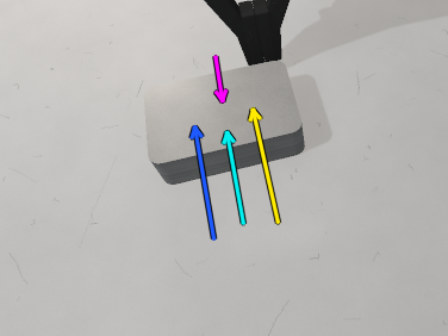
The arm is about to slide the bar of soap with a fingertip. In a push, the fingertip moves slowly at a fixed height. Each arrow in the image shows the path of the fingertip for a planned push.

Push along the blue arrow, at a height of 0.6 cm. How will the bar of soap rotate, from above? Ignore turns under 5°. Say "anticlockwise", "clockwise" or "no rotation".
clockwise
